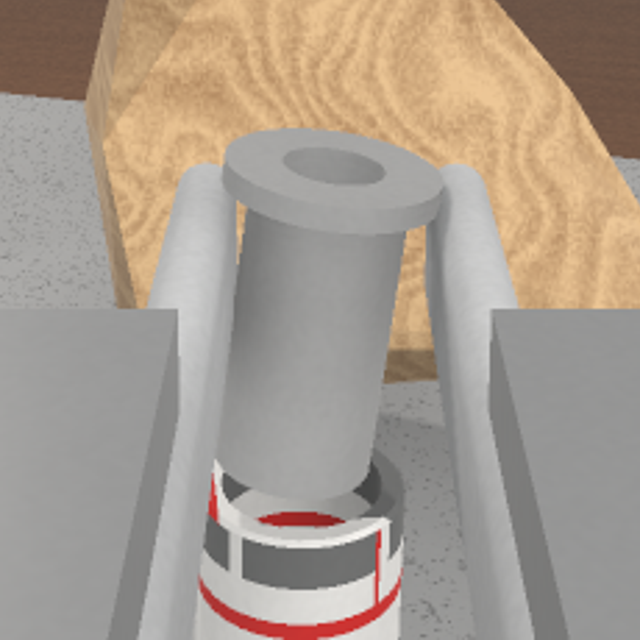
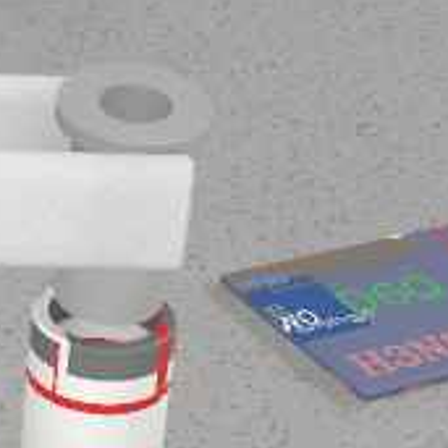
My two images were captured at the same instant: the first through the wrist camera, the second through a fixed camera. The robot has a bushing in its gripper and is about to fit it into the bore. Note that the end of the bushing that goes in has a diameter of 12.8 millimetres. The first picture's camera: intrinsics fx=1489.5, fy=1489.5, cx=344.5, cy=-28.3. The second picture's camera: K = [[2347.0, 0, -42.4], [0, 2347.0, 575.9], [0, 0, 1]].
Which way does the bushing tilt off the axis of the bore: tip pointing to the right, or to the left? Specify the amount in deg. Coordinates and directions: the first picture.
Left, 6°

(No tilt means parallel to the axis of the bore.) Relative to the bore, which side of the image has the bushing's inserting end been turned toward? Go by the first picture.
Left

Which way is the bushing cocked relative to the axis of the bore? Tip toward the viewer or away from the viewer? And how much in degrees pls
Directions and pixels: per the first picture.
Toward, 1°

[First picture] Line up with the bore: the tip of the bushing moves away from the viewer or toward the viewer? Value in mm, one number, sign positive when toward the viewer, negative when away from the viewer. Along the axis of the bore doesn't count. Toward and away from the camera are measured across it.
0
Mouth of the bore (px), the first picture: (301, 481)
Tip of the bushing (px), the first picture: (291, 455)
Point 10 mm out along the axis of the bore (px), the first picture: (305, 370)
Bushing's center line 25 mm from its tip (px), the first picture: (334, 168)
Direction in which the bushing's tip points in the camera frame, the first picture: [-0.14, 0.97, 0.21]
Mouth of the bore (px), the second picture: (104, 313)
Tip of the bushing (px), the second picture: (108, 293)
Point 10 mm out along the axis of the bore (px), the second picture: (112, 236)
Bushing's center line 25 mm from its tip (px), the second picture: (135, 104)
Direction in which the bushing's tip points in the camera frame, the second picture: [-0.08, 0.74, 0.67]
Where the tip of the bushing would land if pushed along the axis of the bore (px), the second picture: (106, 309)
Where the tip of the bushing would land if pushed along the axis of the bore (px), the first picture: (291, 479)

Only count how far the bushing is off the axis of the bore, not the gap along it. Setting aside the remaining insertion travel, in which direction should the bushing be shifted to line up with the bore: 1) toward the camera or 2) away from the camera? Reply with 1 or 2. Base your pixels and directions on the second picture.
1

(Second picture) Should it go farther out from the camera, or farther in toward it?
Farther in toward the camera, 1 mm.
